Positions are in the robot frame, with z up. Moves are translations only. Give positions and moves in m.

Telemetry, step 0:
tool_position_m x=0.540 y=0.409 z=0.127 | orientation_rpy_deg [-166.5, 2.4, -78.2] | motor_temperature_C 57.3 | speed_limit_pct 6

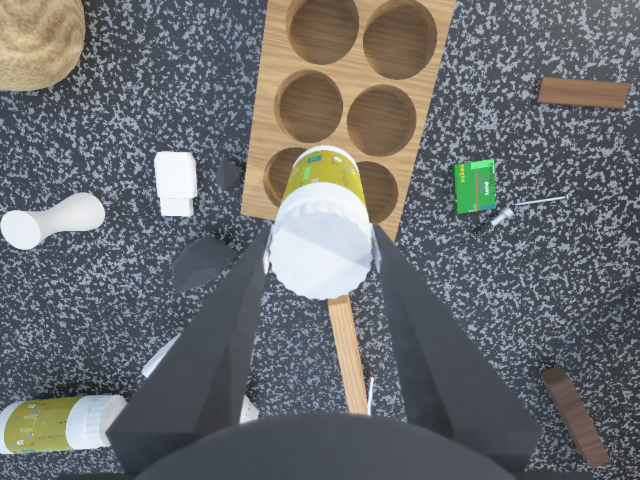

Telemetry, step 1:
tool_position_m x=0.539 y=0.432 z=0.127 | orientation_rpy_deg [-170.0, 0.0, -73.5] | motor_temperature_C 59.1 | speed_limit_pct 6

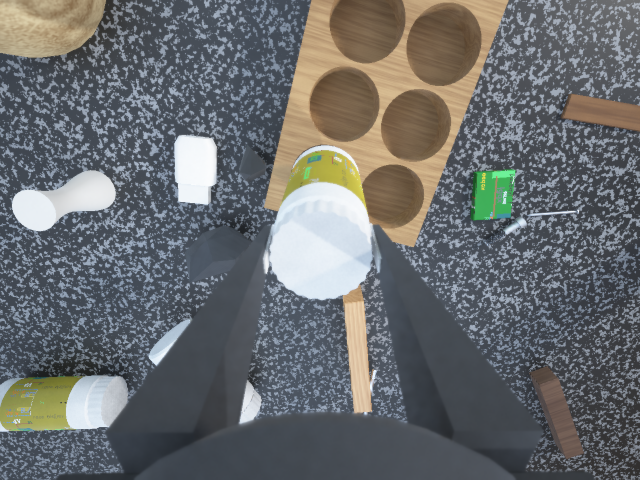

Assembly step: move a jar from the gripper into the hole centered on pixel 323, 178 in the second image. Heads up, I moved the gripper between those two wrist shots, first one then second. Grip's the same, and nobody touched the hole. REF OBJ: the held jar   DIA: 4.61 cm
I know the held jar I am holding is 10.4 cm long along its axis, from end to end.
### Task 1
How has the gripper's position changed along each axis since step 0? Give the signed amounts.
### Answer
x=-0.001 y=0.023 z=0.000

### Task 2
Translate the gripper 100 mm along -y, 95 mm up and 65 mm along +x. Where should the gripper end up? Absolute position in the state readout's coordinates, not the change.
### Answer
x=0.604 y=0.332 z=0.222

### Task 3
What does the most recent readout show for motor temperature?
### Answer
59.1 C
